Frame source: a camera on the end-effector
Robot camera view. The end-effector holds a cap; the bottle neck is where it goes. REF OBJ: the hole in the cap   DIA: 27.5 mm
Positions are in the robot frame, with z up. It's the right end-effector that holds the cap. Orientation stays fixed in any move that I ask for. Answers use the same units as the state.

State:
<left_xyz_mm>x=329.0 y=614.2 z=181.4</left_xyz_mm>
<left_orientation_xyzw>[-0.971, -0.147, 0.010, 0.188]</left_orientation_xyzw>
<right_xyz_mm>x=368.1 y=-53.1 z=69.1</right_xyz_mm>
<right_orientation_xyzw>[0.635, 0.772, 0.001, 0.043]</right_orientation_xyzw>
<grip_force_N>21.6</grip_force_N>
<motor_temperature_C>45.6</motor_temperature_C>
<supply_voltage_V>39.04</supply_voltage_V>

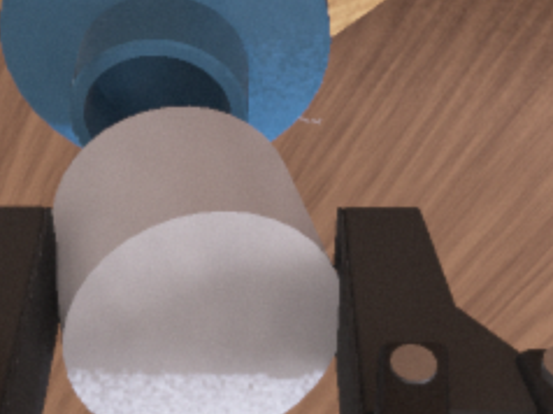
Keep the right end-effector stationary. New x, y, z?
x=368.1 y=-53.1 z=69.1
